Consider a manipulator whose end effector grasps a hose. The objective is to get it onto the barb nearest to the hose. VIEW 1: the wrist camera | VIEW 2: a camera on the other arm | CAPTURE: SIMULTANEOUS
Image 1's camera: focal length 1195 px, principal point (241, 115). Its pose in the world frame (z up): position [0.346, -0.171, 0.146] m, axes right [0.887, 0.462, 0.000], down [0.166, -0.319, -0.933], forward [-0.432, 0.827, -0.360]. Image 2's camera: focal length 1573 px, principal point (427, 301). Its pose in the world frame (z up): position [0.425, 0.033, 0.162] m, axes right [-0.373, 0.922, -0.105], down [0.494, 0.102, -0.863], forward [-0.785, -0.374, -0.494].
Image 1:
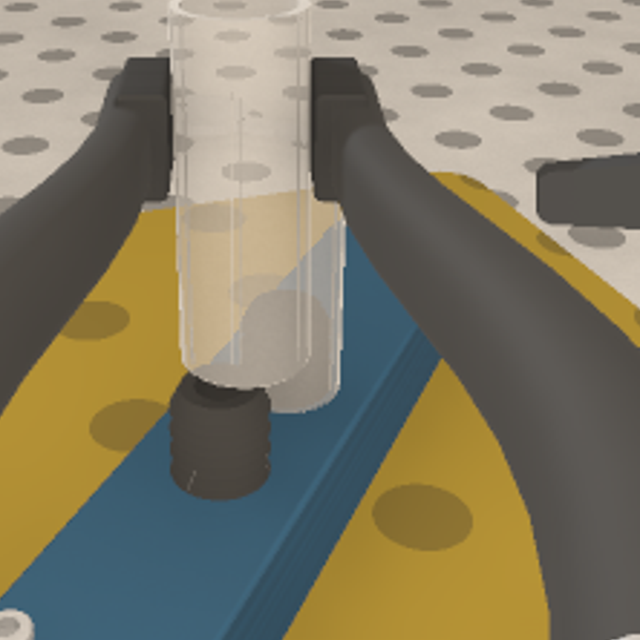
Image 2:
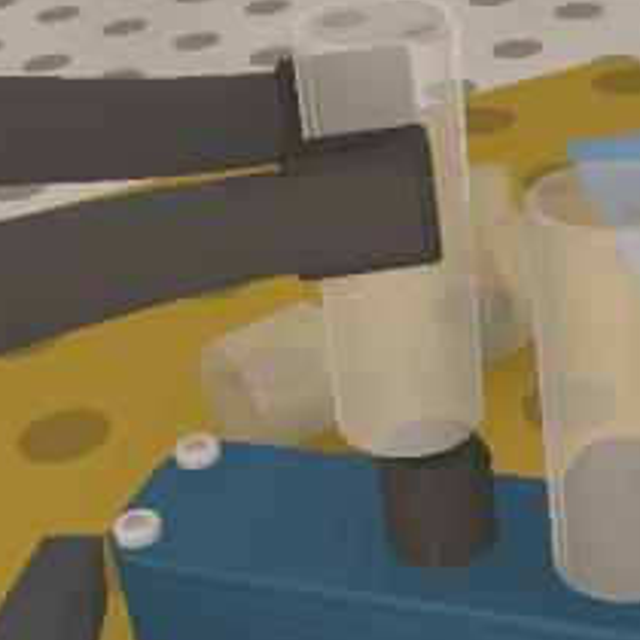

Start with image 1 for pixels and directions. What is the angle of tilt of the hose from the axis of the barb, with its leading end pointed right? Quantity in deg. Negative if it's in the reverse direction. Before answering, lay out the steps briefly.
Leading end at (245, 354)
50 mm back along its center line: (239, 14)
If it were straight, that would be at (245, 17)
The difference has a component of 6.2 px left
At about 7.82 px/mm, that's 6.2 / 7.82 = 0.8 mm
Its top leans asin(0.8 / 50) = 1° that way, so its leading end points right
Answer: 1
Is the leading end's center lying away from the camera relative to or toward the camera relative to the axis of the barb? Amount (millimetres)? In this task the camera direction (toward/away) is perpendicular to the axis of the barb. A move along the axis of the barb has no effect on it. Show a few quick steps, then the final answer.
Image 1: leading end at (245, 354), barb at (219, 385)
Image 2: leading end at (410, 417), barb at (431, 441)
Let g be the gap along the axis, d the offset away from image 1's camera, and s the offset to the right in image 1
s ≈ 3.7 mm
In image 1 it looks 4.2 mm out along the axis: 0.83 g + 0.56 d - 0.01 s = 4.2
In image 2 it looks -2.2 mm across the axis (right is positive): 1.0 d + 0.04 s = -2.2
Solving: g = 6.7 mm, d = -2.3 mm
Answer: Toward, 2.3 mm
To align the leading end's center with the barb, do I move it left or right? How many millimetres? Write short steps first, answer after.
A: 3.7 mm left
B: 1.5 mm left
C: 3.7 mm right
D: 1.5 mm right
Leading end at (245, 354), barb at (219, 385)
Gap along the axis ≈ 6.7 mm
Pushed straight on, it lands at (245, 394)
Its miss has a component of 25.5 px right
Scale that way ≈ 6.89 px/mm
Offset = 25.5 / 6.89 = 3.7 mm
Answer: A
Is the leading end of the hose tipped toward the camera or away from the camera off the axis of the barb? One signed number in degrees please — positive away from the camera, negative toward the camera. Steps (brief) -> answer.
Leading end at (245, 354)
50 mm back along its center line: (239, 14)
If it were straight, that would be at (245, 17)
The difference has a component of 3.6 px away from the camera
At about 2.2 px/mm, that's 3.6 / 2.2 = 1.6 mm
Its top leans asin(1.6 / 50) = 2° that way, so its leading end points toward the camera
Answer: -2
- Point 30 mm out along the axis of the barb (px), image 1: (218, 199)
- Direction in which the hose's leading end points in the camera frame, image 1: [0.02, 0.94, 0.33]
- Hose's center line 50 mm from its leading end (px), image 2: (374, 33)
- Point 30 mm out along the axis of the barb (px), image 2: (405, 236)
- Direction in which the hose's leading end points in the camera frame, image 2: [0.07, 0.88, 0.48]
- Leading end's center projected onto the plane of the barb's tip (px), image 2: (416, 460)
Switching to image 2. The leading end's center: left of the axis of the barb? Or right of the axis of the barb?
Left
